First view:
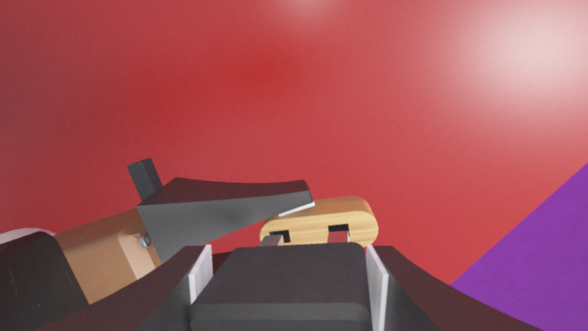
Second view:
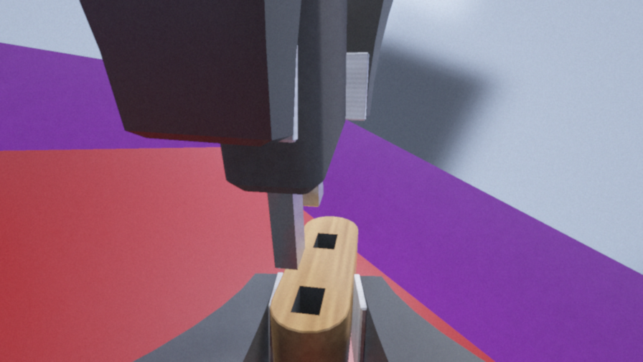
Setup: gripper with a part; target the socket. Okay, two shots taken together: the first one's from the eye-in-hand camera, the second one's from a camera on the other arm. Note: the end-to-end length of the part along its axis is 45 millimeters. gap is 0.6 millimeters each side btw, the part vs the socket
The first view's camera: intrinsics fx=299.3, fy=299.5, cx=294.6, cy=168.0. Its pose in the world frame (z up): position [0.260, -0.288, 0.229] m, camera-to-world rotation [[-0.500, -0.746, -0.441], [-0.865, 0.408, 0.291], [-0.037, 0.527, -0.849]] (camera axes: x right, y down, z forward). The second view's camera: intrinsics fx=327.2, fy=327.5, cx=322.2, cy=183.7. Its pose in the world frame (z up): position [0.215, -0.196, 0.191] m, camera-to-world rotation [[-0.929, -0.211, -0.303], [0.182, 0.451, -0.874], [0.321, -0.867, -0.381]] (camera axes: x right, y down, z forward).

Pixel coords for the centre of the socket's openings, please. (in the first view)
x=309, y=234

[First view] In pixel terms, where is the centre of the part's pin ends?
x=306, y=238

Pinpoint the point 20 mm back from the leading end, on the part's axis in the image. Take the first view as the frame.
x=295, y=271

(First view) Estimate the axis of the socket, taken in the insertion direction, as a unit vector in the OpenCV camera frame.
[0.08, -0.22, 0.97]

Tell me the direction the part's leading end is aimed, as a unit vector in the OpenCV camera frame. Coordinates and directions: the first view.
[0.18, -0.23, 0.96]

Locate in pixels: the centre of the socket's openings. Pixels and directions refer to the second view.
x=318, y=266

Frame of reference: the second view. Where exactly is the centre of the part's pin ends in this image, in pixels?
x=303, y=226

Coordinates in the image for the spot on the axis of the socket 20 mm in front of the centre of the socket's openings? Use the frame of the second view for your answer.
x=318, y=179

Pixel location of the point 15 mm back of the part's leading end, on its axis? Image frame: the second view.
x=300, y=159

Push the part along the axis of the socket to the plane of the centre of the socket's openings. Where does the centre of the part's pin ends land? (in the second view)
x=304, y=265

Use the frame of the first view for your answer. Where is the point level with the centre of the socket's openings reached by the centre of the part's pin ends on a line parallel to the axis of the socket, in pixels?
x=307, y=226

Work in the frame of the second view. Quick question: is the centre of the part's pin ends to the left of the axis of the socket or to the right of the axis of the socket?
Left

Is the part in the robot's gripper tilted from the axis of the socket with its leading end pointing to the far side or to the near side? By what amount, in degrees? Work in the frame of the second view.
5° to the far side

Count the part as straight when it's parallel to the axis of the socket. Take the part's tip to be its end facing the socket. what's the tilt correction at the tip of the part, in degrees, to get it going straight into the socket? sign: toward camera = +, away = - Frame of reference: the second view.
+5°

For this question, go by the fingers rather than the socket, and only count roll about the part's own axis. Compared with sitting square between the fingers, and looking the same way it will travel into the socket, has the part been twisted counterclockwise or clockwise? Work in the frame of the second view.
counterclockwise

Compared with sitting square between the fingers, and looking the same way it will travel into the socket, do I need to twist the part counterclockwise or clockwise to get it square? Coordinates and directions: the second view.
clockwise

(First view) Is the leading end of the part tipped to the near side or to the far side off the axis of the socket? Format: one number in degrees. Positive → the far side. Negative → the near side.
-1

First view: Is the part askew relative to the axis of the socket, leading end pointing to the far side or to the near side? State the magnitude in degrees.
1° to the near side
